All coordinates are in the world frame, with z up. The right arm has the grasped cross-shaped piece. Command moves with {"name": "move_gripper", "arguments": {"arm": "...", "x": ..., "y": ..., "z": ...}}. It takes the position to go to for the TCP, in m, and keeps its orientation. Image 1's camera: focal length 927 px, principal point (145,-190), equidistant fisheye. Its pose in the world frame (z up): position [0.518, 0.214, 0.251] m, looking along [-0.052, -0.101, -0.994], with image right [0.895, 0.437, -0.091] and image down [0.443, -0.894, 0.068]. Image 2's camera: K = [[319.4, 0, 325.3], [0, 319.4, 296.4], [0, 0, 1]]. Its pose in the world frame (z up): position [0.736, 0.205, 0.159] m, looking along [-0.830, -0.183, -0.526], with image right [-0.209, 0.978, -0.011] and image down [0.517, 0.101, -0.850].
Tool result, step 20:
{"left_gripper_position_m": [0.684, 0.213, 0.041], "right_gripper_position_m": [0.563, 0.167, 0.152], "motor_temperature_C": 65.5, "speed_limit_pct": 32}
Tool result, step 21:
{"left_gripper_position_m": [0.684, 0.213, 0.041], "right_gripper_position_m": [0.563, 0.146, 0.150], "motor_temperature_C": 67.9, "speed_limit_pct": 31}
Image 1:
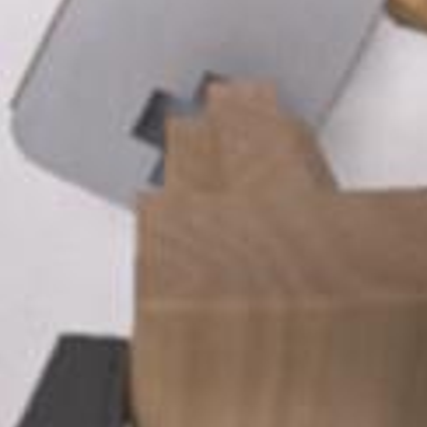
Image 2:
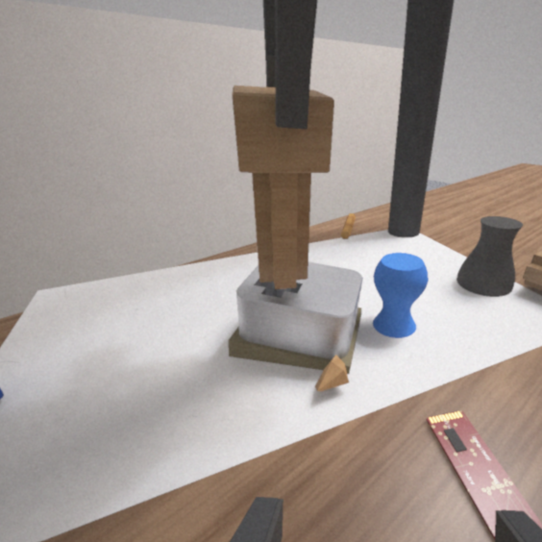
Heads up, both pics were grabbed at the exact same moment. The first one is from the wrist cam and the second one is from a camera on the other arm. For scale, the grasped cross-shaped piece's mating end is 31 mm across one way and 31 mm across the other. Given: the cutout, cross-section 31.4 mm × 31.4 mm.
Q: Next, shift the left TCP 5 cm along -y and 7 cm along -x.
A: {"name": "move_gripper", "arguments": {"arm": "left", "x": 0.614, "y": 0.163, "z": 0.041}}
